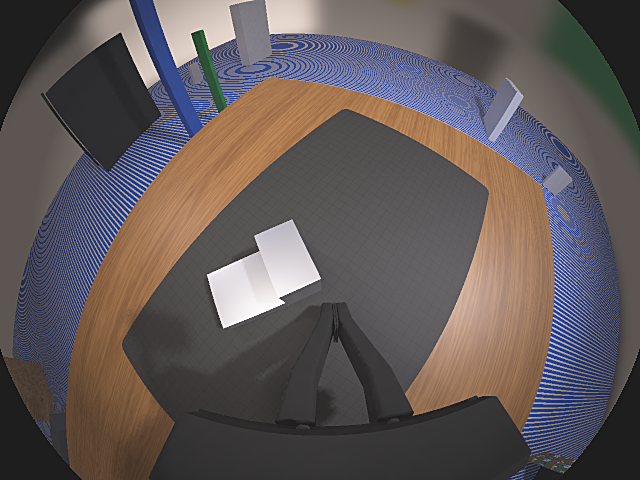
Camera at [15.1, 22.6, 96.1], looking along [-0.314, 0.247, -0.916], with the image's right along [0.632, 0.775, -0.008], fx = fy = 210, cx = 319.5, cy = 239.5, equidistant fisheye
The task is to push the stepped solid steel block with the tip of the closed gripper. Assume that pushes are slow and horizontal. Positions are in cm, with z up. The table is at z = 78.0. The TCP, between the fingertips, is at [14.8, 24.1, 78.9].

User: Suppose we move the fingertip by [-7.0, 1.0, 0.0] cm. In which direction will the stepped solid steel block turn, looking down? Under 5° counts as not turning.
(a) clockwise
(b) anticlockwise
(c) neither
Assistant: b

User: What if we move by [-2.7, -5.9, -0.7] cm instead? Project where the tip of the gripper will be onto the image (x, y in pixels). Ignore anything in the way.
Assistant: [259, 328]

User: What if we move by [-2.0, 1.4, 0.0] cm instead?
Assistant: [331, 282]

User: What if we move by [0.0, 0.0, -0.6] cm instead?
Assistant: [333, 311]

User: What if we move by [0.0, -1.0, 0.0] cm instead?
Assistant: [324, 319]

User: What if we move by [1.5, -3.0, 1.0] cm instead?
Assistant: [315, 350]
